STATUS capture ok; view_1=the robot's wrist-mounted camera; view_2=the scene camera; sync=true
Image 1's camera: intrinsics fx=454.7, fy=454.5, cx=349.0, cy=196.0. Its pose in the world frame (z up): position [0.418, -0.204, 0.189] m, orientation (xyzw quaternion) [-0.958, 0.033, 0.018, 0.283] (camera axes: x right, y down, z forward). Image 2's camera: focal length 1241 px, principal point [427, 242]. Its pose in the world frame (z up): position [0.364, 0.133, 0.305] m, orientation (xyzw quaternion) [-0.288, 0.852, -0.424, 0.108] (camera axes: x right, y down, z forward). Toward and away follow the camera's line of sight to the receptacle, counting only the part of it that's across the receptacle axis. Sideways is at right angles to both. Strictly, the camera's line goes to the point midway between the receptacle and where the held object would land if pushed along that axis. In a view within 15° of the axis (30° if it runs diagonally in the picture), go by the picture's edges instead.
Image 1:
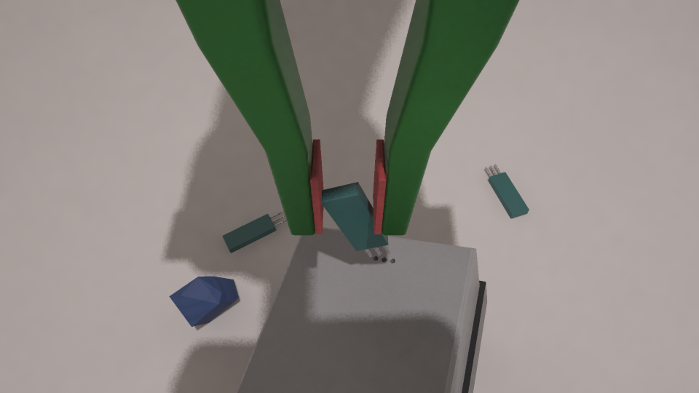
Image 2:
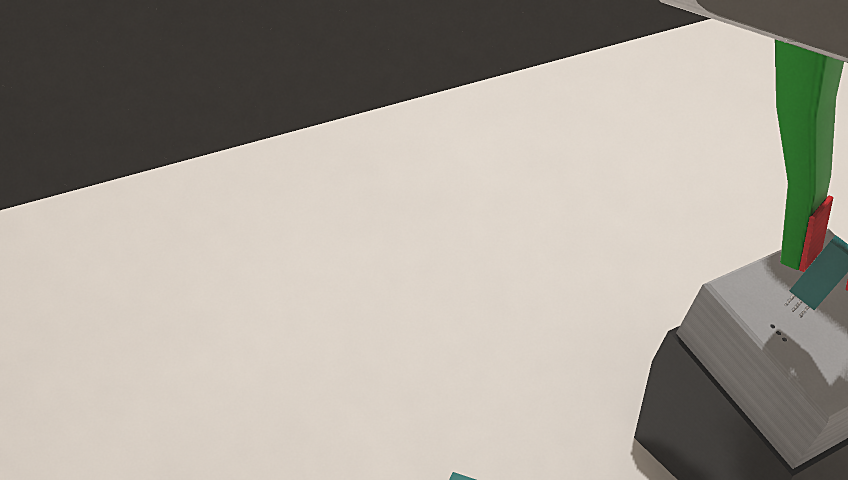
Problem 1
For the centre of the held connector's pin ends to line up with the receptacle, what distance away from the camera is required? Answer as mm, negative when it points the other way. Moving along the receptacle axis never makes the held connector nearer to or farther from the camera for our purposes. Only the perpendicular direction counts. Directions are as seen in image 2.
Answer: -2.6
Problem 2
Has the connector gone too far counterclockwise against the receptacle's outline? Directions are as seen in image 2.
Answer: Yes
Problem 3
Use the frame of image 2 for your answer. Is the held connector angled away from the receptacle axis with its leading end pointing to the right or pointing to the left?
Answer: left
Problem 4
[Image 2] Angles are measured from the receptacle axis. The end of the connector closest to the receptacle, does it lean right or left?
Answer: It leans left.
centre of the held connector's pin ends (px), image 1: [379, 253]
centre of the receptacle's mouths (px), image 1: [384, 259]
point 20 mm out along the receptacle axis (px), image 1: [368, 221]
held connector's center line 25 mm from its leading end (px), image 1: [346, 203]
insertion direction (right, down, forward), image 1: [0.26, 0.58, 0.78]
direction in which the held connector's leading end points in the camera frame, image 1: [0.35, 0.55, 0.76]
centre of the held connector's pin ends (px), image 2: [792, 310]
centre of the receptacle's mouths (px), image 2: [778, 332]
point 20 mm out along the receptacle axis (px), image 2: [806, 289]
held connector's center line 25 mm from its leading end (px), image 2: [837, 258]
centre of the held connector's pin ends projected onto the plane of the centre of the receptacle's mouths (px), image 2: [782, 327]
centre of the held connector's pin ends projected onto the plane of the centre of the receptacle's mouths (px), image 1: [385, 267]
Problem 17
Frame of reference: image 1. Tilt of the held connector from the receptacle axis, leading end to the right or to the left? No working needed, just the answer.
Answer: right
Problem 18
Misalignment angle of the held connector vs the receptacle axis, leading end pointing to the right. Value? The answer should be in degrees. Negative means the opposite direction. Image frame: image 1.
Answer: 5.2
